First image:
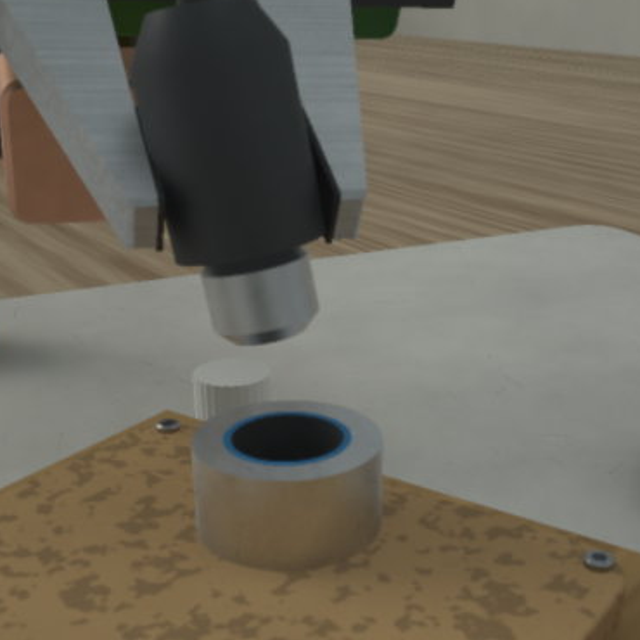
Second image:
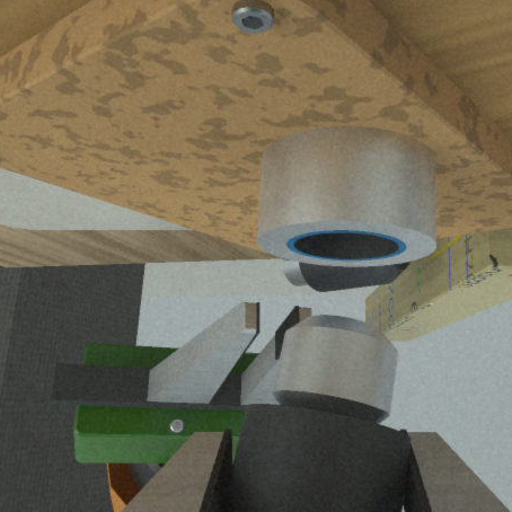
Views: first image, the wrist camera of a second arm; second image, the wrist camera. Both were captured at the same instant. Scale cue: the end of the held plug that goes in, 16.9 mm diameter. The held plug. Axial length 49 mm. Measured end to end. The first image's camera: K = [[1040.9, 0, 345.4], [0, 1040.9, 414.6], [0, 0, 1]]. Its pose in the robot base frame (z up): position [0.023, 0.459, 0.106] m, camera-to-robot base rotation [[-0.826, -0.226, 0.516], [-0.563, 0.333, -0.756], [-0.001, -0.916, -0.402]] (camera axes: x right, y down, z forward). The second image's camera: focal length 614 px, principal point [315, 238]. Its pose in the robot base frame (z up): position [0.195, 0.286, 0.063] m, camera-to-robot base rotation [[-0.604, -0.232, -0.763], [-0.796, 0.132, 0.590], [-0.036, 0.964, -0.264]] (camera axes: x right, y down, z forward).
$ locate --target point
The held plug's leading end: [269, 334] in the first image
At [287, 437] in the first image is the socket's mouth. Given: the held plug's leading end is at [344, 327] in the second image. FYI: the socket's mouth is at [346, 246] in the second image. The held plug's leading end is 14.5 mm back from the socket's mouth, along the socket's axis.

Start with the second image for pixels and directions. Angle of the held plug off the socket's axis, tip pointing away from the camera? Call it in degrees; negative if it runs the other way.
+8
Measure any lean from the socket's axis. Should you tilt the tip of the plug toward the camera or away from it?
toward
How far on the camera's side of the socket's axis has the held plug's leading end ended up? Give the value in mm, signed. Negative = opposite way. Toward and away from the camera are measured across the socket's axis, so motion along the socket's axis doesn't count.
+8
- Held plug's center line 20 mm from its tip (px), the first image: [242, 207]
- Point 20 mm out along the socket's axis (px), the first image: [284, 314]
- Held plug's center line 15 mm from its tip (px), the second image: [326, 430]
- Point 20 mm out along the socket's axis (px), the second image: [343, 368]
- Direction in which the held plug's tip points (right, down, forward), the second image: [0.18, -0.90, 0.39]
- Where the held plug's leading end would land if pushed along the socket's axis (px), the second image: [346, 234]
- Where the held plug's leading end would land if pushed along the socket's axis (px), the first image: [272, 418]
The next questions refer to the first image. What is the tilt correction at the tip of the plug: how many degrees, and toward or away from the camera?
5° away from the camera
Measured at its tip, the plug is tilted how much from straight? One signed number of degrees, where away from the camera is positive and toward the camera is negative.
-5°
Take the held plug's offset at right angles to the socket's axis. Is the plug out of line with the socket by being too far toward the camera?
No
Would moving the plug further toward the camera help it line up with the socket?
Yes
